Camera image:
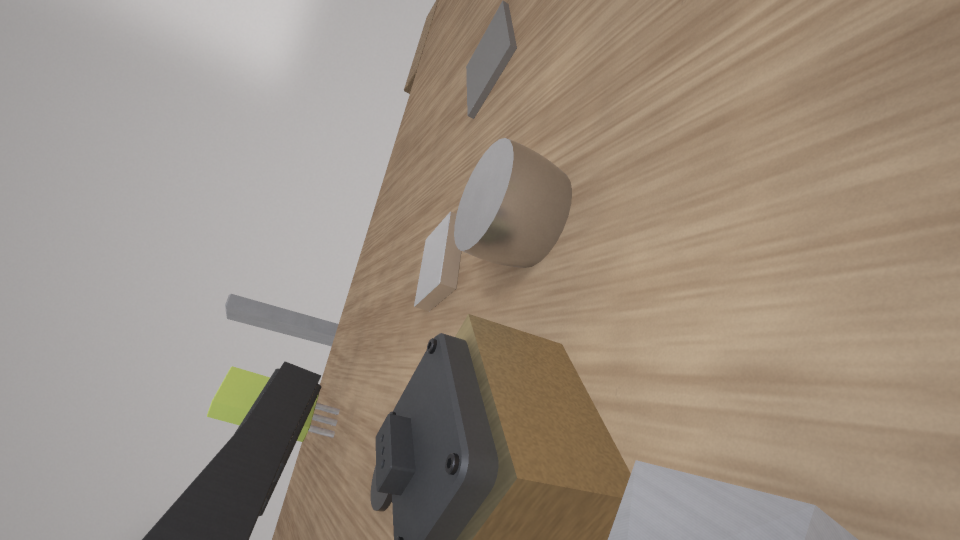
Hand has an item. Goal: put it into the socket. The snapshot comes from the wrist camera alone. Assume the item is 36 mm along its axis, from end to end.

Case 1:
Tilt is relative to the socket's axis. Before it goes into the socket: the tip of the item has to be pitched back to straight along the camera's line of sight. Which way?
Away from the lens

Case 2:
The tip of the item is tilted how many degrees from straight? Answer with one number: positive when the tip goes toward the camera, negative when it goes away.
+5°

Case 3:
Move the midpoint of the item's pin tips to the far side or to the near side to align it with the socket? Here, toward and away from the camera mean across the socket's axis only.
Near side

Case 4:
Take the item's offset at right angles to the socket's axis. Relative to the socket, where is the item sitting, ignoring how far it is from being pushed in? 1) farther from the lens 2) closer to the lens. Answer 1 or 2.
1

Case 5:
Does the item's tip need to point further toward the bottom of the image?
No

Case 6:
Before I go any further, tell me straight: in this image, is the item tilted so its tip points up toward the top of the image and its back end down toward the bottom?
No

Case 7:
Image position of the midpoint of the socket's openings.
[382, 450]

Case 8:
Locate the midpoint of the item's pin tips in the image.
[336, 423]

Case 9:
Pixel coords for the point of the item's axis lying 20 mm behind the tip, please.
[272, 405]

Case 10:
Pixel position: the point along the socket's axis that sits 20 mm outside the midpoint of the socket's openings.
[319, 438]

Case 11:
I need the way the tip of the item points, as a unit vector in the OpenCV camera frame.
[0.89, 0.36, 0.28]

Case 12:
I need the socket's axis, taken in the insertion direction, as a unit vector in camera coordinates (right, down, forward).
[0.87, 0.32, 0.38]

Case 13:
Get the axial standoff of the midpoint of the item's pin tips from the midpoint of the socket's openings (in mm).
15

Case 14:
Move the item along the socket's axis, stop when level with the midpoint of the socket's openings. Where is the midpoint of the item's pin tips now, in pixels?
[382, 432]

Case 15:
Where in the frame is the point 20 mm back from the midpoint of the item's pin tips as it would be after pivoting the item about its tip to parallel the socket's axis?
[271, 409]
